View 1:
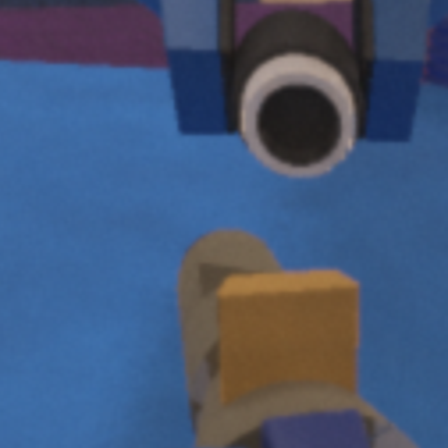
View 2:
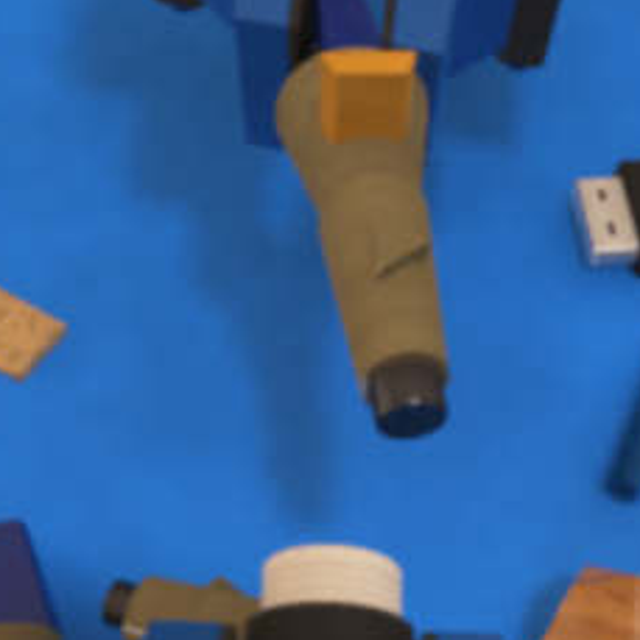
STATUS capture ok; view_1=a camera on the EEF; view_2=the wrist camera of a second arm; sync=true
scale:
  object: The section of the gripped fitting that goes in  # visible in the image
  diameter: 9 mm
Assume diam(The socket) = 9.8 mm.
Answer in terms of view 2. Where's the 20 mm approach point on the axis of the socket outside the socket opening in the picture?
(339,397)

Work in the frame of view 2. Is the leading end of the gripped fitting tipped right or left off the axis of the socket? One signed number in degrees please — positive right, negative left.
+10

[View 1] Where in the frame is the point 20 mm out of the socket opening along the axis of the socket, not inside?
(302,185)

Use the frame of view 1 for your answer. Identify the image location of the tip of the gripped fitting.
(222,267)

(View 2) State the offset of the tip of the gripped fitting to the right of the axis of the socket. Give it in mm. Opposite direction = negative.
+8

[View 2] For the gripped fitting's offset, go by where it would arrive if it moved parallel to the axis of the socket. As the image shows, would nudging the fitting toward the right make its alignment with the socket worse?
Yes

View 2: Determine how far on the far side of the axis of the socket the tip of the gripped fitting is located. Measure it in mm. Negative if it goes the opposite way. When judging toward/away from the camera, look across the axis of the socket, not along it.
+9

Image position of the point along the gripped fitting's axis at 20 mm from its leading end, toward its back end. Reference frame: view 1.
(253,356)

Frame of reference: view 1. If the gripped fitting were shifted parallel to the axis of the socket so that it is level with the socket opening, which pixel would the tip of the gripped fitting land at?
(229,190)

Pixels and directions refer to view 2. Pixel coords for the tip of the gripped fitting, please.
(412,422)

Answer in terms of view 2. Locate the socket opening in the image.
(333,569)

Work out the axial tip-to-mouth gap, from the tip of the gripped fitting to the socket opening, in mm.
23 mm

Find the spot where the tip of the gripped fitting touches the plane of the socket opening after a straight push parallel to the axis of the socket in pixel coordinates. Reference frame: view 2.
(410,600)

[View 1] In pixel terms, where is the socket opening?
(299,125)

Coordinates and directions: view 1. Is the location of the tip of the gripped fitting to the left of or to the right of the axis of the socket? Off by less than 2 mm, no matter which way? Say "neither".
left

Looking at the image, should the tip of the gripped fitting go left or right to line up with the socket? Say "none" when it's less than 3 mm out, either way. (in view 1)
right

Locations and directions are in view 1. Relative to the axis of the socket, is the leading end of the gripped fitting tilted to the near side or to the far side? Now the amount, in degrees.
0°
